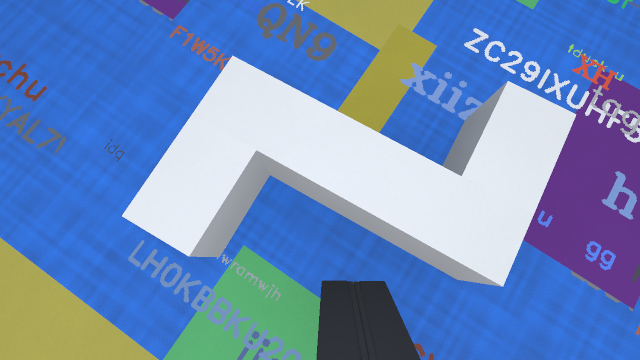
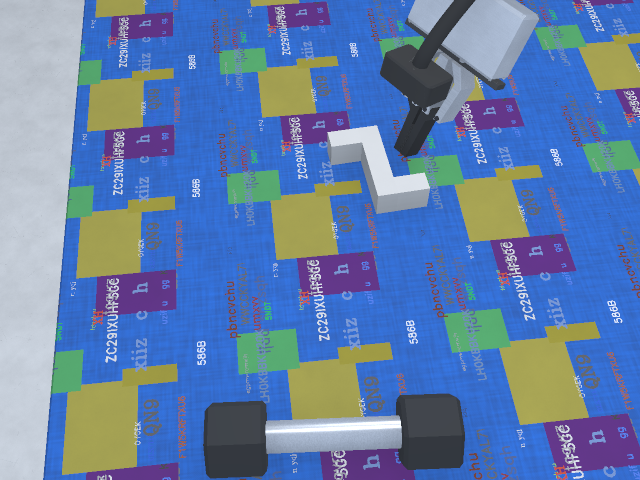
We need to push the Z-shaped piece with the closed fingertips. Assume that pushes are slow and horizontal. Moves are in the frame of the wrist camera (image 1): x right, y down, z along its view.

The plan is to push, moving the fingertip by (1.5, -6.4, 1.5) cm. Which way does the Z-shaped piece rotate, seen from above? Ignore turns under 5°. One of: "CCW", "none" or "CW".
CCW

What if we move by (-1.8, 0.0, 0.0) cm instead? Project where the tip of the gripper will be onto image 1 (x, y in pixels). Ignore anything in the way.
(285, 314)

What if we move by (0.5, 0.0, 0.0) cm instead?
(371, 314)

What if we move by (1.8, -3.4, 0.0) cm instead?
(420, 186)

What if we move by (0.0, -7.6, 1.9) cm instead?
(346, 53)
